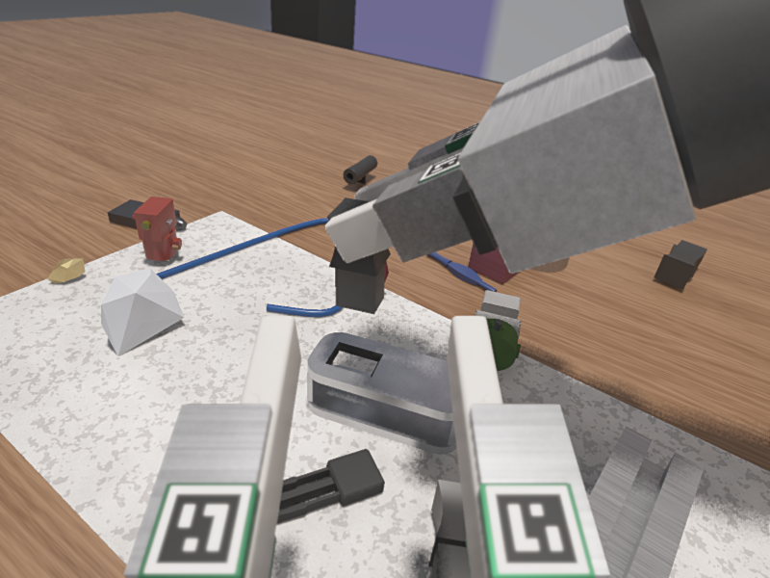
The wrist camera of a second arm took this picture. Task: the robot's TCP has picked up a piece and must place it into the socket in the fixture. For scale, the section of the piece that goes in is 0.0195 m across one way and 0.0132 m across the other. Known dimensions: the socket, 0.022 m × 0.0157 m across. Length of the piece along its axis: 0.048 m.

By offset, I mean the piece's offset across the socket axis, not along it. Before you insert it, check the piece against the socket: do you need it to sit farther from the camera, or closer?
Closer
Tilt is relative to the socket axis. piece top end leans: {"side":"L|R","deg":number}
{"side":"L","deg":3}
